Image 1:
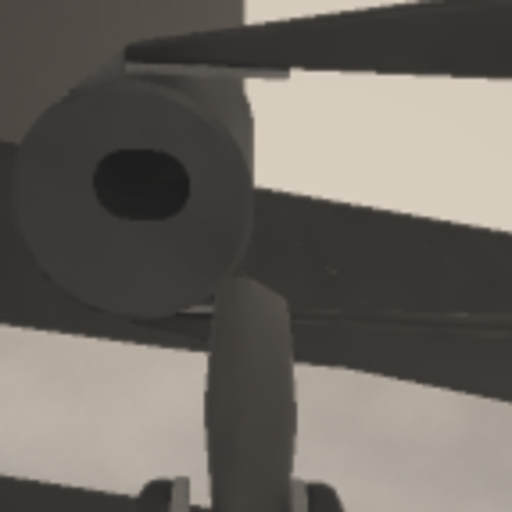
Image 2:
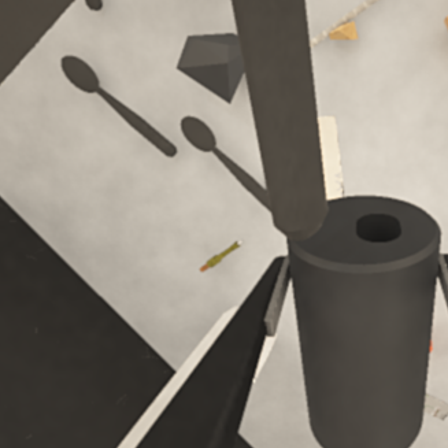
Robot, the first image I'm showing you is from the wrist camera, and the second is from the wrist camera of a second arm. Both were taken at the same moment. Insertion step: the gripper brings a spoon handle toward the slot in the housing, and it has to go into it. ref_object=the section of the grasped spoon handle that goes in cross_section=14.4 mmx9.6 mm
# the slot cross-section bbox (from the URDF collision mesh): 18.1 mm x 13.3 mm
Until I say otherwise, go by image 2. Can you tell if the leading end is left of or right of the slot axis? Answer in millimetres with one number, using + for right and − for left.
-19.6
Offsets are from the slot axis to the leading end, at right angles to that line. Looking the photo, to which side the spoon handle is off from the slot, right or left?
Left
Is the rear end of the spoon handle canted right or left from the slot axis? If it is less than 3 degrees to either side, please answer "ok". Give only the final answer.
ok
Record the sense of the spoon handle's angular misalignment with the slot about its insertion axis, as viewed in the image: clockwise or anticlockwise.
clockwise
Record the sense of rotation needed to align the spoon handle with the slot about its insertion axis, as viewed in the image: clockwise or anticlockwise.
anticlockwise
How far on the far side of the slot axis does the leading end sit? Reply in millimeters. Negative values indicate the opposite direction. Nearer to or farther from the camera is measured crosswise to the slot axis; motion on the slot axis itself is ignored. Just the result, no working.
-20.1
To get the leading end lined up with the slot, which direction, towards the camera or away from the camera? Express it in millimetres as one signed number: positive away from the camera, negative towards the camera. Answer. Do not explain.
20.1
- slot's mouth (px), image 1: [141, 185]
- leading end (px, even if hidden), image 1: [251, 299]
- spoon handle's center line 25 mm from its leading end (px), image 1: [251, 354]
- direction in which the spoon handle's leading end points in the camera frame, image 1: [-0.04, -0.45, 0.89]
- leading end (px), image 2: [303, 231]
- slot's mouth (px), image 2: [378, 227]
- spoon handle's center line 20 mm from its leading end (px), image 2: [291, 148]
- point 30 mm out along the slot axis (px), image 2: [379, 125]
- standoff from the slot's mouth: 10.5 mm
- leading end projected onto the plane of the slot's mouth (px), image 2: [307, 268]
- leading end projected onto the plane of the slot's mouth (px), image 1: [251, 282]
